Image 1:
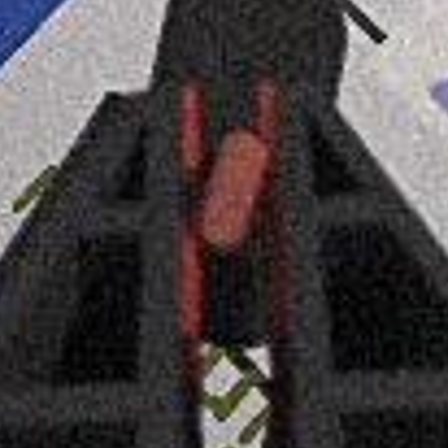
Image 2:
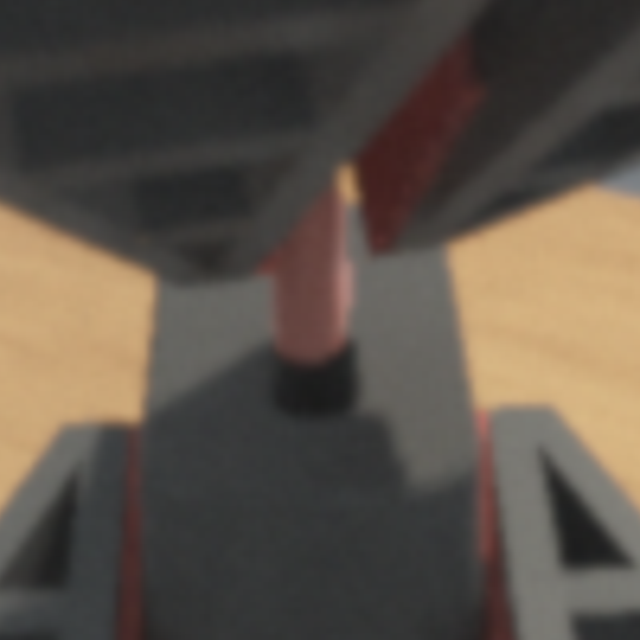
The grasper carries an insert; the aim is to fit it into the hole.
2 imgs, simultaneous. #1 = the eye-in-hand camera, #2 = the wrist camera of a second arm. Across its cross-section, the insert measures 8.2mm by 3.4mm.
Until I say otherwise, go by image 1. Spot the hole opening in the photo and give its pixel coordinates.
(226,204)
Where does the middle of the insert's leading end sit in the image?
(229,183)
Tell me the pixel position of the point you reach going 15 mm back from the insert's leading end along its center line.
(230,188)
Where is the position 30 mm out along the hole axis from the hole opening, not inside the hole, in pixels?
(233,222)
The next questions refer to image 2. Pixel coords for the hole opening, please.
(315,372)
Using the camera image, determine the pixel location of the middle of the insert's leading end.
(312,329)
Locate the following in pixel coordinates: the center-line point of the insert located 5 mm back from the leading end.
(308,240)
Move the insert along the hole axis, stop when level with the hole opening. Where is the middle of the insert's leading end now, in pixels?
(313,354)
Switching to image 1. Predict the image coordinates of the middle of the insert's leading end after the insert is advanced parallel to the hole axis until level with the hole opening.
(229,183)
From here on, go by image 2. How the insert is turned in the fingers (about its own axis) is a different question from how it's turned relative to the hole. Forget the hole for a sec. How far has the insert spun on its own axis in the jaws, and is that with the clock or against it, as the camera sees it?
20 degrees with the clock
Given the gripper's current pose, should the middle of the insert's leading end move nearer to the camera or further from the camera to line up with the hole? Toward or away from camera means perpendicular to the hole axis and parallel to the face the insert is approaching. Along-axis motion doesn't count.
Nearer
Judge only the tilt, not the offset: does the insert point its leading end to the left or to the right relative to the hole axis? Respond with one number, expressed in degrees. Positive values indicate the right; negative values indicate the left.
1
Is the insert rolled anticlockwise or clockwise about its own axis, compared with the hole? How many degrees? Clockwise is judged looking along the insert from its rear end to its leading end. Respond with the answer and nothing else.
7 deg clockwise
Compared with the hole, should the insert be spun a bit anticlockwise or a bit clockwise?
anticlockwise
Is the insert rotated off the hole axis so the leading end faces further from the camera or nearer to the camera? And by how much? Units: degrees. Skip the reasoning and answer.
0 deg
